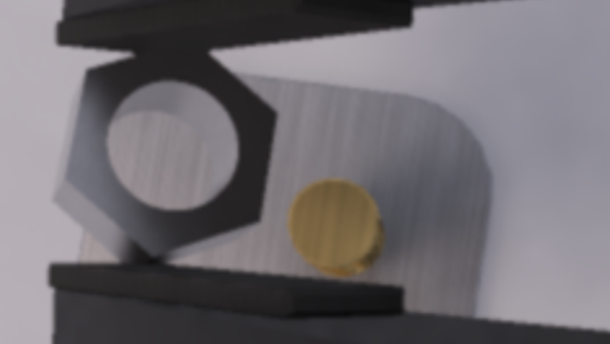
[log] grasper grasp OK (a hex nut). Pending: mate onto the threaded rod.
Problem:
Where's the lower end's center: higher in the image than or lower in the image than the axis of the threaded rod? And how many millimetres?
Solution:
Higher, 1 mm
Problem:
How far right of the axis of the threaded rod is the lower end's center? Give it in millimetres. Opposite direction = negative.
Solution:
-13
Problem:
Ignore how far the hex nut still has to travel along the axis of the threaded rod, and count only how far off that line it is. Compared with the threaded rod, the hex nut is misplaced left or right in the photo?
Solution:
Left
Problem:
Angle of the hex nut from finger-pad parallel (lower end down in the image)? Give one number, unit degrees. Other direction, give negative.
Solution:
13
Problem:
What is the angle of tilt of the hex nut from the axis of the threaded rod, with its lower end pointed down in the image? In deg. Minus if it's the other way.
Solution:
5
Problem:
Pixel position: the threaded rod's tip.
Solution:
(332, 222)
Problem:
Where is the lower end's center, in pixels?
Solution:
(152, 170)
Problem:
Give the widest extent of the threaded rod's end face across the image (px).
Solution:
91 px
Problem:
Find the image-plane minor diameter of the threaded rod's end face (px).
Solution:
88 px
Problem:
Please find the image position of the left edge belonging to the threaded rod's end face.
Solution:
(287, 223)
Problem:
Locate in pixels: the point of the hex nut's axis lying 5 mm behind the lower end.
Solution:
(164, 155)
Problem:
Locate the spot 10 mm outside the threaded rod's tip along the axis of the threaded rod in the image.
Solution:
(325, 212)
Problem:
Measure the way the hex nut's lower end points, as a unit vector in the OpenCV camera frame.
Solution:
[-0.12, 0.22, 0.97]
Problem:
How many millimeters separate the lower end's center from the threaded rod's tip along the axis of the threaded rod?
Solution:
Hard to tell when looking along the axis: about 25 to 40 mm. A side view would settle it.
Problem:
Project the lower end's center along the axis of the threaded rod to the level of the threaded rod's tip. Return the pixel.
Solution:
(213, 212)
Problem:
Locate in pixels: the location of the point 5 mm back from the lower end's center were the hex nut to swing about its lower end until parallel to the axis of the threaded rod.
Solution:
(140, 161)
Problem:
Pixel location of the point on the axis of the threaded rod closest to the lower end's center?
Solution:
(304, 182)
